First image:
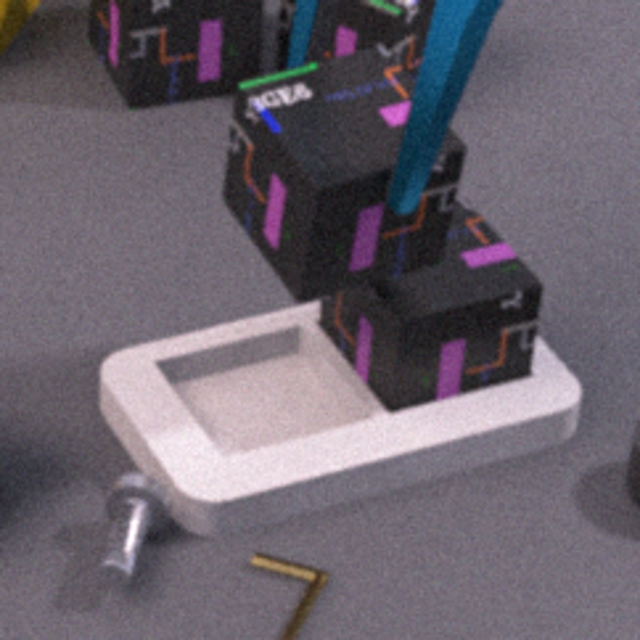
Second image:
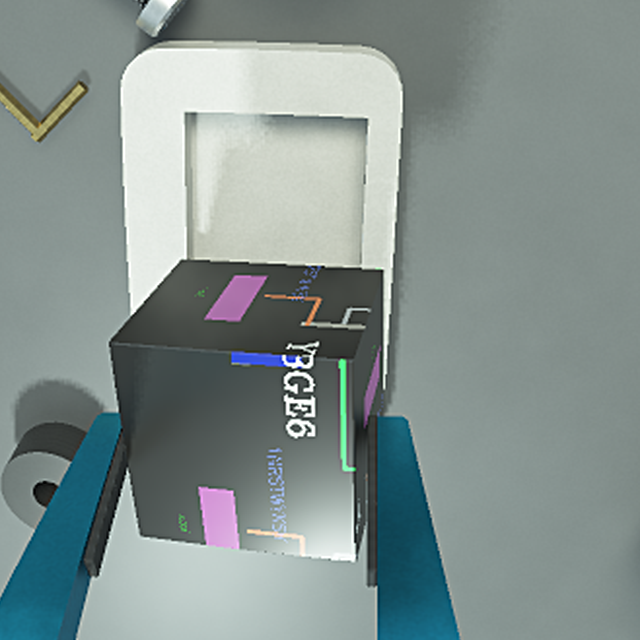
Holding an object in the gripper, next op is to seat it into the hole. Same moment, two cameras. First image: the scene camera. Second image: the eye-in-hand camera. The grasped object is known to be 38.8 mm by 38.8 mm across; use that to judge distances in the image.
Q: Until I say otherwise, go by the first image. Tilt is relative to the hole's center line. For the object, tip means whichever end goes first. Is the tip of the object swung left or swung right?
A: It's swung left.
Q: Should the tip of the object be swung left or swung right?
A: It should be swung right.
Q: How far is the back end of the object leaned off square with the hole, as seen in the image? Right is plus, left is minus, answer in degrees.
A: 4°
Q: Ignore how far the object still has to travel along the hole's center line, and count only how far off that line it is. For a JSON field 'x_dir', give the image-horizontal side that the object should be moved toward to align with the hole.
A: left
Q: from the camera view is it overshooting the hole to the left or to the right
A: to the right
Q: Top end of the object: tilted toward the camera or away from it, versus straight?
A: Toward
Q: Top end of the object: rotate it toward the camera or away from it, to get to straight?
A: Away
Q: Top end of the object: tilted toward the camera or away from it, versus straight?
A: Toward
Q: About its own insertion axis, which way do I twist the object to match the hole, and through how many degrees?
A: Clockwise, through 3 degrees.
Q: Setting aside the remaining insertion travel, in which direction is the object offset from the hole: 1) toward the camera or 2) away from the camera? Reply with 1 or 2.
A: 2
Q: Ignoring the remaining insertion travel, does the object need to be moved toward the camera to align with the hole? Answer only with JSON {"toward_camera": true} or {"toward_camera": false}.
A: {"toward_camera": true}
